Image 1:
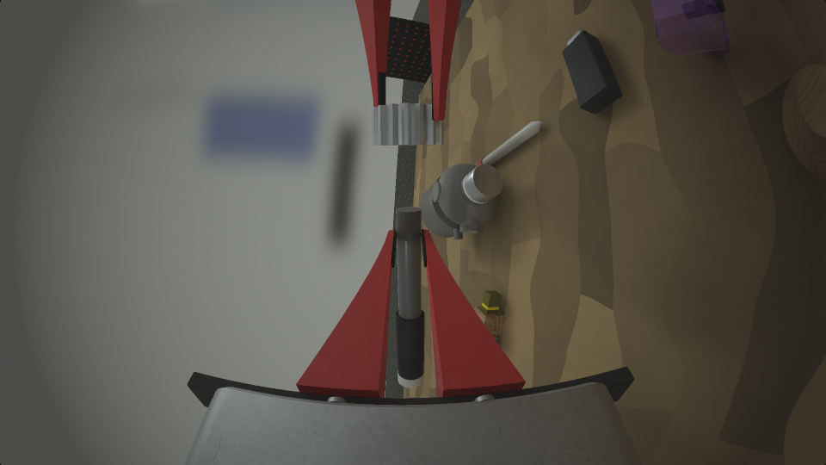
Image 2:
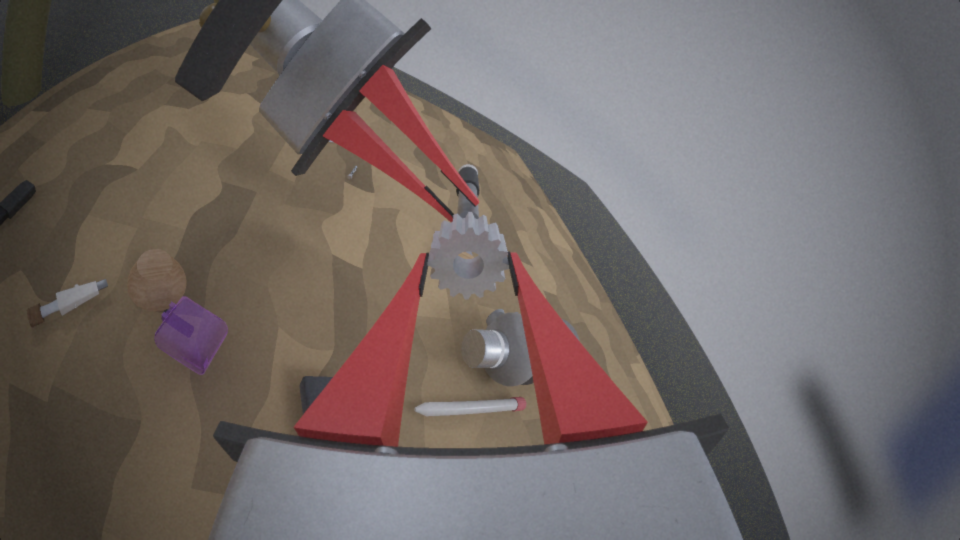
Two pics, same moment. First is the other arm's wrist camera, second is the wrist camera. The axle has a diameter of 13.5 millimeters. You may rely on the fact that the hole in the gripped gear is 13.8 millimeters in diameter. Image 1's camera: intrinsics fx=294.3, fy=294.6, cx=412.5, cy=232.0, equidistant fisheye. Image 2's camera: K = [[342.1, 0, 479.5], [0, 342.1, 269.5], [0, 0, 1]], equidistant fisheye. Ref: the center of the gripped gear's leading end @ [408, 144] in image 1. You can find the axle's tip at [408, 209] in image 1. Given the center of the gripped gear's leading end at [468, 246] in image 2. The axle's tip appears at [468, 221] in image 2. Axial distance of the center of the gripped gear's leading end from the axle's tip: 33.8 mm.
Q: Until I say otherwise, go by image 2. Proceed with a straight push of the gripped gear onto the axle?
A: Yes. It's lined up and straight, so slide it straight on.
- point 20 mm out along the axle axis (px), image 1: [408, 171]
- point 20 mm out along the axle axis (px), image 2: [468, 235]
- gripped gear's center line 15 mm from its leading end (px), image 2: [468, 260]
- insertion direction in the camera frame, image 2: [-0.03, -0.49, 0.87]
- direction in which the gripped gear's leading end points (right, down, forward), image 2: [-0.03, -0.49, 0.87]
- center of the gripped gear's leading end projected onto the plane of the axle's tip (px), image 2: [468, 221]
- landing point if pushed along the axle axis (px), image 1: [408, 209]
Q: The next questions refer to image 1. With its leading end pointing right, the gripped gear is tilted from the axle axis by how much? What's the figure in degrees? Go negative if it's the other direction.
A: 0
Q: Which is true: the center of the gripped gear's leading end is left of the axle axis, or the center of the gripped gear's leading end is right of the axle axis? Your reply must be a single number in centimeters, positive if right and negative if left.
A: 0.0
